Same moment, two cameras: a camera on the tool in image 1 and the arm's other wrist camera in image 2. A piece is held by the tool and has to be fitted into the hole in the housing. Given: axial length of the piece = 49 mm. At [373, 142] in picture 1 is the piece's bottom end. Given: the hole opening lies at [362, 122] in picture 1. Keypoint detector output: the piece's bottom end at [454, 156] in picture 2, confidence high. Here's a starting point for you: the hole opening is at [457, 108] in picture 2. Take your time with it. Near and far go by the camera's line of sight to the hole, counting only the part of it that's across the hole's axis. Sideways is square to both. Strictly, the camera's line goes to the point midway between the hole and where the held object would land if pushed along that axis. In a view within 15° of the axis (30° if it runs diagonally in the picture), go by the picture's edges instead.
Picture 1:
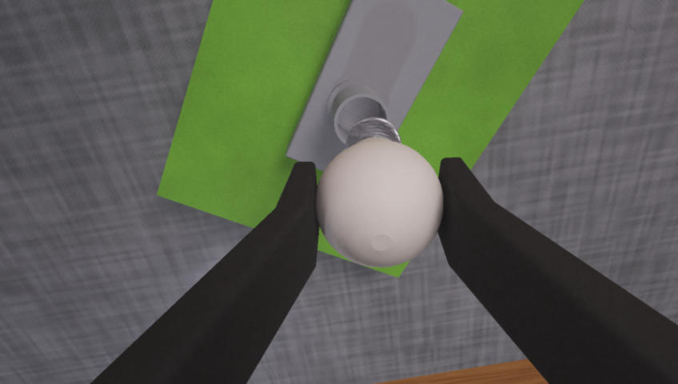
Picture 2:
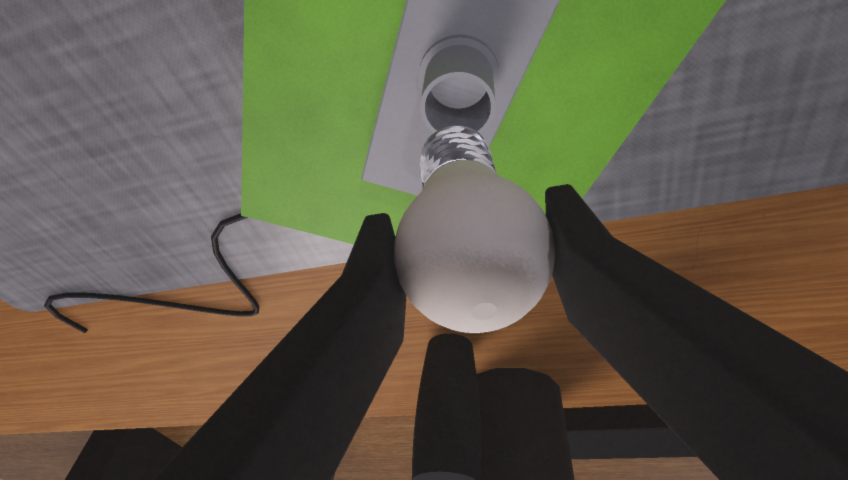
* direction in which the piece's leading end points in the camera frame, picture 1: [0.05, -0.51, 0.86]
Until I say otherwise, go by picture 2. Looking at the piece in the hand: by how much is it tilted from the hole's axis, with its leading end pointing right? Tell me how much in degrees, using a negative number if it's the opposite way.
-6
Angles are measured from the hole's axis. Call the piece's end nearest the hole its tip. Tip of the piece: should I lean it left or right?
Right.
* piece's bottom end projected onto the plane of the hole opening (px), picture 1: [363, 121]
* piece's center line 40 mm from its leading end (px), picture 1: [379, 215]
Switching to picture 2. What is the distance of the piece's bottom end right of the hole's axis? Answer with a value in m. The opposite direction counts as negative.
-0.0004
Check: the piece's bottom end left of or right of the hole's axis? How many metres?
left, 0.0004 m
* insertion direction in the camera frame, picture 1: [-0.07, -0.45, 0.89]
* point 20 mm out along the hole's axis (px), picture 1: [370, 139]
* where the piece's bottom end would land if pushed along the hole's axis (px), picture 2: [456, 109]
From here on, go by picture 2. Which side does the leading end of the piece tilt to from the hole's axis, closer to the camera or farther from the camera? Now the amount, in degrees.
farther, 5°
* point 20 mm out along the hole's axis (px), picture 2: [456, 148]
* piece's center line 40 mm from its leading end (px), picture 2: [476, 270]
